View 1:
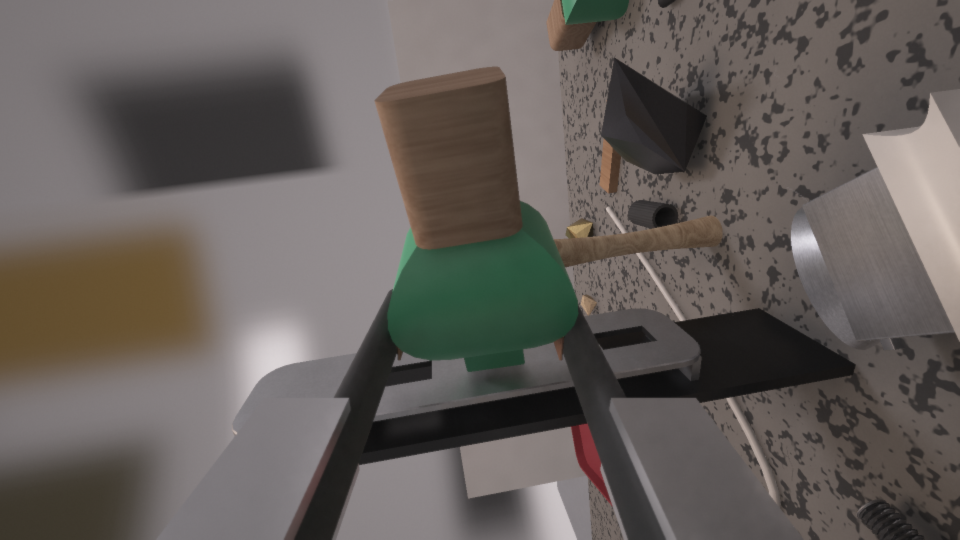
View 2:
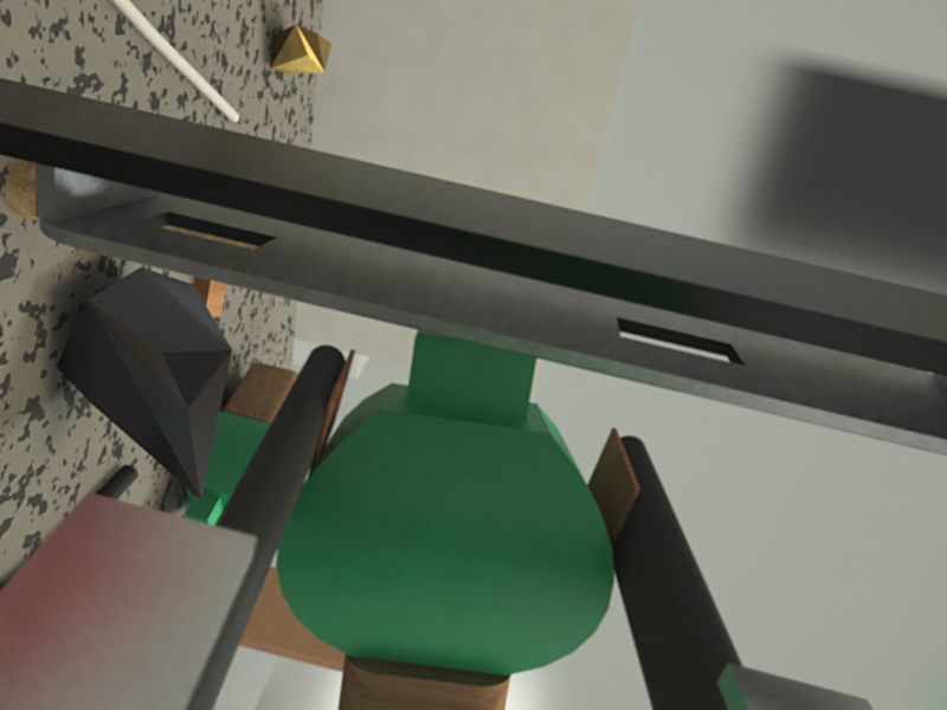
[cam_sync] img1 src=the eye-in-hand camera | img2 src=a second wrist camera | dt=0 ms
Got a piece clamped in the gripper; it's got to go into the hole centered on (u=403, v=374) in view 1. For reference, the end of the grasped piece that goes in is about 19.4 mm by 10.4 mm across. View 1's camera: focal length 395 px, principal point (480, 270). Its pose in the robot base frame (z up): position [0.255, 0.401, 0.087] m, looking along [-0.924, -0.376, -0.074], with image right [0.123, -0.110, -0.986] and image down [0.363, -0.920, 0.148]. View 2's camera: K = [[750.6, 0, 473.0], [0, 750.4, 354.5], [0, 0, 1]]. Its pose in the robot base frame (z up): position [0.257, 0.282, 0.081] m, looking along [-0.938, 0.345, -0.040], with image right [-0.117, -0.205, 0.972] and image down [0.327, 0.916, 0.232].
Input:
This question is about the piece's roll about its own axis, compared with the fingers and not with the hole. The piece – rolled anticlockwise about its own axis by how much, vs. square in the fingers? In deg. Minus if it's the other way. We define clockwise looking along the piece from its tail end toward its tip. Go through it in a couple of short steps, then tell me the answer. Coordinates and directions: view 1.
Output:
Across its tip, its midline runs from (468, 361) to (521, 353)
Square in the fingers, that would run from (468, 360) to (521, 354)
So it's rolled about 2° anticlockwise
So: +2
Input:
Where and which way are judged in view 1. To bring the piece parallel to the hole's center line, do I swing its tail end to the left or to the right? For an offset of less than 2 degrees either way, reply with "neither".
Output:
right
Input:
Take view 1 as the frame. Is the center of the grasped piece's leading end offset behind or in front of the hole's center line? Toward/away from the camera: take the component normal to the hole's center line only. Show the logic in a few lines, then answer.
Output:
View 1: tip at (495, 357), hole at (403, 374)
View 2: tip at (476, 336), hole at (673, 353)
Let g be the gap along the axis, d the offset away from view 1's camera, and s the offset to the right in view 1
s ≈ 32.1 mm
In view 1 it looks -2.8 mm out along the axis: 0.82 g + 0.56 d - 0.08 s = -2.8
In view 2 it looks 6.6 mm out along the axis: 0.96 g - 0.27 d + 0.05 s = 6.6
Solving: g = 3.6 mm, d = -5.7 mm
So: in front
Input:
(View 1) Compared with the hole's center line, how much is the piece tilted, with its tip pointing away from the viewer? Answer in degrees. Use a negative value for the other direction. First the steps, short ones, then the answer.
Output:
If it were straight, the piece would be seen about 55° from end-on
It's seen about 45° from end-on
Its tail end leans 55 - 45 = 10° toward the viewer, so its tip points away from the viewer
So: +10
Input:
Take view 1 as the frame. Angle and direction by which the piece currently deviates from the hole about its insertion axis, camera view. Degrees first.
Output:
6° clockwise
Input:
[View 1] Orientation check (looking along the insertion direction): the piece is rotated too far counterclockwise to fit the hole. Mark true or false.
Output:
False
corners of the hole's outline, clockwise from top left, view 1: (376, 369), (431, 360), (432, 378), (372, 388)
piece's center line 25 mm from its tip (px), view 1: (484, 300)
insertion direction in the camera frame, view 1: [0.11, 0.92, 0.38]
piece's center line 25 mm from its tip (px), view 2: (453, 481)
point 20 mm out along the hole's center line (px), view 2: (639, 458)
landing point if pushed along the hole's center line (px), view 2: (480, 316)
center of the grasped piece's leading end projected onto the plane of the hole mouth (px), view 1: (496, 366)
